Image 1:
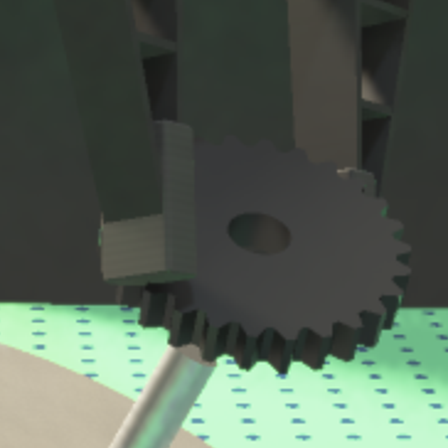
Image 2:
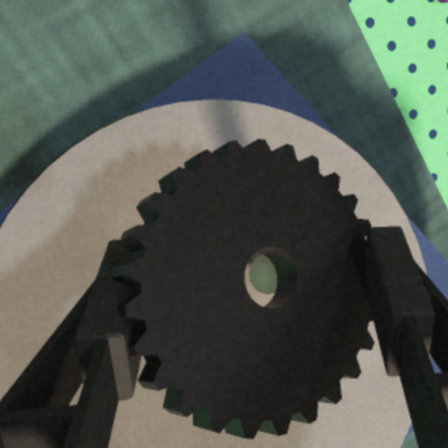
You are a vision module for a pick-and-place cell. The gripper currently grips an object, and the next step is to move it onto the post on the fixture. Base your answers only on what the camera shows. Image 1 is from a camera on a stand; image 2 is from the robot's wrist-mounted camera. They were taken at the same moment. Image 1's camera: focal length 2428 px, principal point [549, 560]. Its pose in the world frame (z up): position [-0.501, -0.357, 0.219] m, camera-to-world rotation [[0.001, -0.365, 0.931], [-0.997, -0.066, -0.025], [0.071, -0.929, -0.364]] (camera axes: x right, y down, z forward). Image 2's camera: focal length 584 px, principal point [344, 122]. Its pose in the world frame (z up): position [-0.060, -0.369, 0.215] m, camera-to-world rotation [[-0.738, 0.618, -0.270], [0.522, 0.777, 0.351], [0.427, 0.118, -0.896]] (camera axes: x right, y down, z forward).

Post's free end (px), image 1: [194, 352]
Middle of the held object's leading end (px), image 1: [252, 267]
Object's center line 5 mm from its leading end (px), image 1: [256, 247]
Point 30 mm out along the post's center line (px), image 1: [273, 218]
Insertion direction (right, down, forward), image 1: [-0.52, 0.79, 0.31]
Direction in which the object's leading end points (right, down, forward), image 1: [-0.25, 0.67, 0.69]
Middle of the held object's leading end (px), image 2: [252, 280]
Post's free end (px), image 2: [269, 273]
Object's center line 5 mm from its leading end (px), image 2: [263, 278]
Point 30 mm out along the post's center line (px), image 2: [271, 272]
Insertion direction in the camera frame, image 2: [-0.14, 0.26, 0.96]
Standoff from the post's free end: 18.8 mm
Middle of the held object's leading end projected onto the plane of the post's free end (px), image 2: [253, 279]
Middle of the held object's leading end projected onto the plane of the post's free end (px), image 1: [203, 350]
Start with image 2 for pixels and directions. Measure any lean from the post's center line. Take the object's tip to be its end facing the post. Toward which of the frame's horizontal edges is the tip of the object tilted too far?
Toward the bottom edge
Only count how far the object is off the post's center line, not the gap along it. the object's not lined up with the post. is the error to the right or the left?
to the left
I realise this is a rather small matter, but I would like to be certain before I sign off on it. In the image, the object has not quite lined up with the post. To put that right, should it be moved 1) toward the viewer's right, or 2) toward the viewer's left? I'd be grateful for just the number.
1
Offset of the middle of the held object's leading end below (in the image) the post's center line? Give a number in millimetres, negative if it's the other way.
1.5
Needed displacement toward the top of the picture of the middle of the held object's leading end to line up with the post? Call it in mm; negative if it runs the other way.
1.5
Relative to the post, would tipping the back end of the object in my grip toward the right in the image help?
No
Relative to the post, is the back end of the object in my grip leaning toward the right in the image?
Yes
